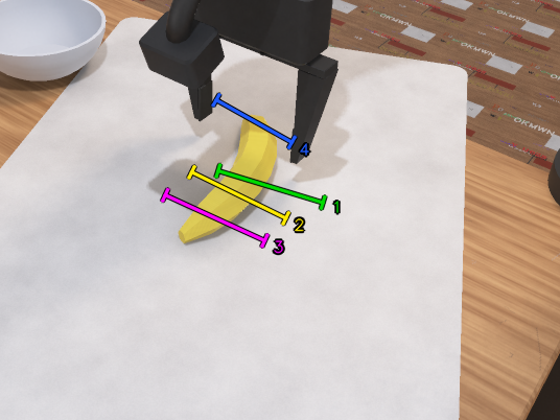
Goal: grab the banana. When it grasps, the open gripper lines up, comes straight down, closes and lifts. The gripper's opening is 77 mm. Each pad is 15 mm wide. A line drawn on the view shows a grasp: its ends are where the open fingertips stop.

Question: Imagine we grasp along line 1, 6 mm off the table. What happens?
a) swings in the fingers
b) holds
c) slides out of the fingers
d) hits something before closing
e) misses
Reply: b
